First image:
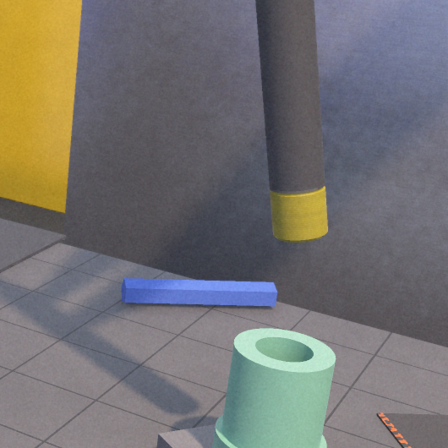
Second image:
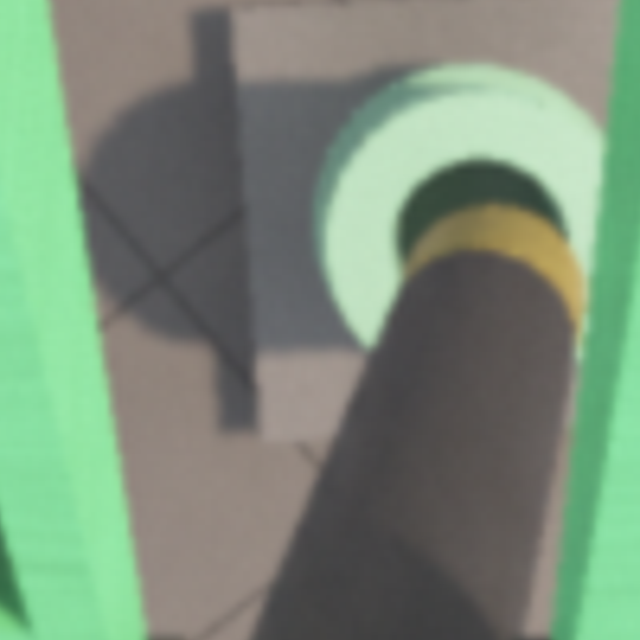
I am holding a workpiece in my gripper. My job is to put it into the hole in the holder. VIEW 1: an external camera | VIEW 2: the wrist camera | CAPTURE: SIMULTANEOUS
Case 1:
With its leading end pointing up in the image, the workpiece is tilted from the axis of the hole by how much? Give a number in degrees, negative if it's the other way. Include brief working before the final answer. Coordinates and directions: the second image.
Leading end at (495, 290)
50 mm back along its center line: (435, 489)
If it were straight, that would be at (525, 368)
The difference has a component of 124.2 px down in the image
At about 14.57 px/mm, that's 124.2 / 14.57 = 8.5 mm
Its rear end leans asin(8.5 / 50) = 10° that way, so its leading end points up in the image
Answer: +10
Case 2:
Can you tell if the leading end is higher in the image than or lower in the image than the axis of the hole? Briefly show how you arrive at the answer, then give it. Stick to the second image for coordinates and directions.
Leading end at (495, 290), hole at (480, 244)
Gap along the axis ≈ 36.8 mm
Pushed straight in, it lands at (480, 252)
Its miss has a component of 7.6 px down in the image
Scale that way ≈ 10.02 px/mm
Offset = 7.6 / 10.02 = 0.8 mm
Answer: lower
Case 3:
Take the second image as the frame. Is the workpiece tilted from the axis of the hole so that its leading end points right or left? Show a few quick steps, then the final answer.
Leading end at (495, 290)
50 mm back along its center line: (435, 489)
If it were straight, that would be at (525, 368)
The difference has a component of 88.3 px left
At about 14.88 px/mm, that's 88.3 / 14.88 = 5.9 mm
Its rear end leans asin(5.9 / 50) = 7° that way, so its leading end points right
Answer: right
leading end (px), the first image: (300, 235)
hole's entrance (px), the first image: (284, 349)
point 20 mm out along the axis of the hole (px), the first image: (294, 288)
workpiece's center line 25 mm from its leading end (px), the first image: (294, 152)
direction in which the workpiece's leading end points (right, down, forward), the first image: [0.14, 0.95, 0.26]
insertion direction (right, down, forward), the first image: [-0.06, 0.94, 0.32]
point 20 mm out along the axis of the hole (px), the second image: (488, 263)
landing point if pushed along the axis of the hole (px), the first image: (282, 349)
